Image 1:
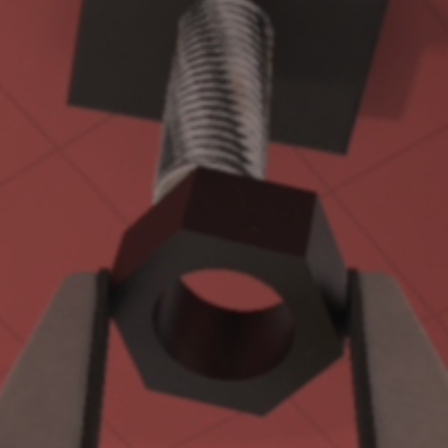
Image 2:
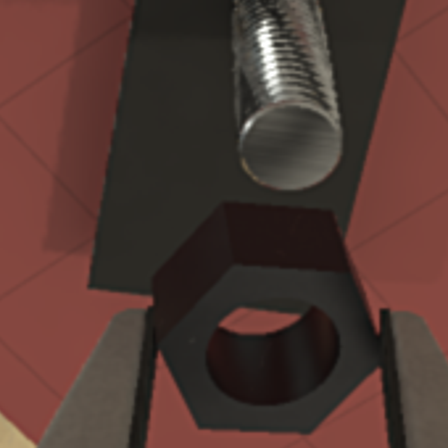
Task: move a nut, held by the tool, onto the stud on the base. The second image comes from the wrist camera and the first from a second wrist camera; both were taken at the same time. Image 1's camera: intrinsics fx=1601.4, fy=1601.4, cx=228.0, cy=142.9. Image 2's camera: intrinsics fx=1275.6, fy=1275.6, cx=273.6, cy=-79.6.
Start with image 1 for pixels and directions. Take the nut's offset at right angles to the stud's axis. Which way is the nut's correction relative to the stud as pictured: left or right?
Left
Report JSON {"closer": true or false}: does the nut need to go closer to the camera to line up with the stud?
{"closer": false}
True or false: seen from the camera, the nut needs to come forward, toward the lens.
False
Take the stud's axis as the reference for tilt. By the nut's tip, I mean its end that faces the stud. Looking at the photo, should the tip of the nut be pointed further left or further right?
It should be pointed further left.
